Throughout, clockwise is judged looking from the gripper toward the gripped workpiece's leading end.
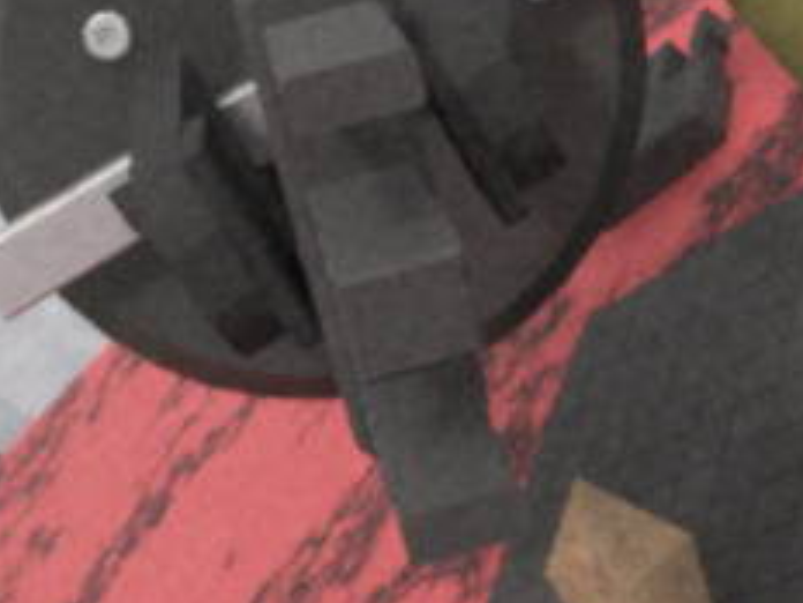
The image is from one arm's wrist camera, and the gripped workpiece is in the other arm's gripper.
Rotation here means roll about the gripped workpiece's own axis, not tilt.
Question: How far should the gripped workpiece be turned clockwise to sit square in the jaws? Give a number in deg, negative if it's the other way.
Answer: +17
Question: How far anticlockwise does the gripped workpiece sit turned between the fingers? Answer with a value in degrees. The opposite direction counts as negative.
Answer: +17
